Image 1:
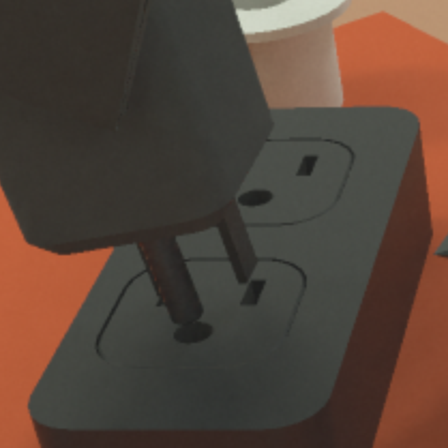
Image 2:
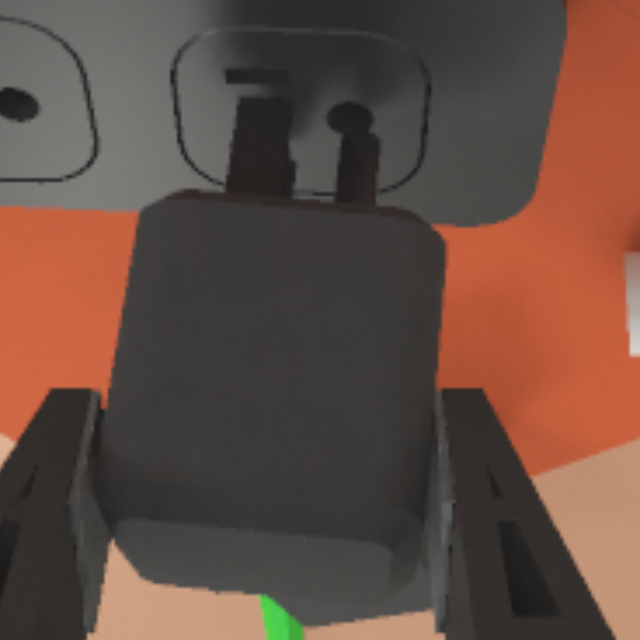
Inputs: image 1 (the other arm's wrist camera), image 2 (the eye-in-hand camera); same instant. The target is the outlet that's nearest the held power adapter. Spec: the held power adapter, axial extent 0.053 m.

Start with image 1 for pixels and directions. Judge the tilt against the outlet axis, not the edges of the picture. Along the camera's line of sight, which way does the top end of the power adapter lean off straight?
Away from the camera

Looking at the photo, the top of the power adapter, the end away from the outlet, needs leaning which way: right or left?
right

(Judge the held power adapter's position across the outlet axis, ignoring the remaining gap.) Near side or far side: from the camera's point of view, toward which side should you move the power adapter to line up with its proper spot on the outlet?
Far side
